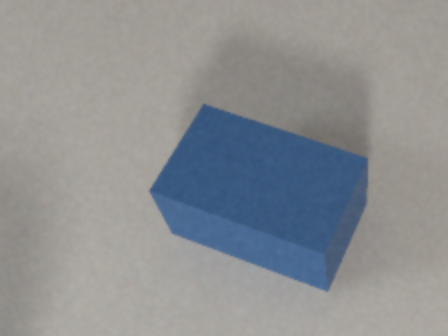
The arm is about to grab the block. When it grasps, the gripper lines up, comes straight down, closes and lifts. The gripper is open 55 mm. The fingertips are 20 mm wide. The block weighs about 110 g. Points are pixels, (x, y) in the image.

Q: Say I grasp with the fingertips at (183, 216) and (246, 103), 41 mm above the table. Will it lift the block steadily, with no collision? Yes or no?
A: No
